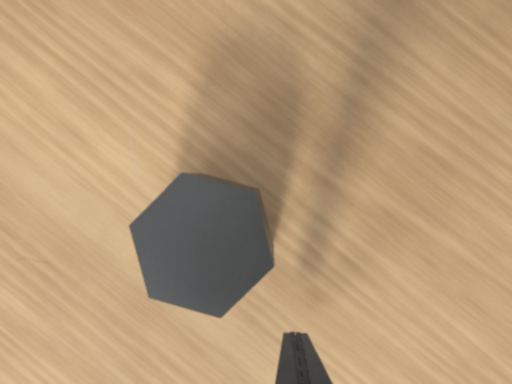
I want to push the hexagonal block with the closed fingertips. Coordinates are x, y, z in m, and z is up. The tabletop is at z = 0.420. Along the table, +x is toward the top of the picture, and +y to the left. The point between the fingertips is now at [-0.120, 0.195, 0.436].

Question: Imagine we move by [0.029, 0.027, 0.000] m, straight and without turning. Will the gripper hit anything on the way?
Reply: Yes

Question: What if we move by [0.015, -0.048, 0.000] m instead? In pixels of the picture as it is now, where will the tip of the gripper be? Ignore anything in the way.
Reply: [418, 304]

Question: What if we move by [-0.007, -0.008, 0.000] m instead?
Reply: [315, 358]

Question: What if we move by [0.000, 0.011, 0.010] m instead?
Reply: [266, 352]
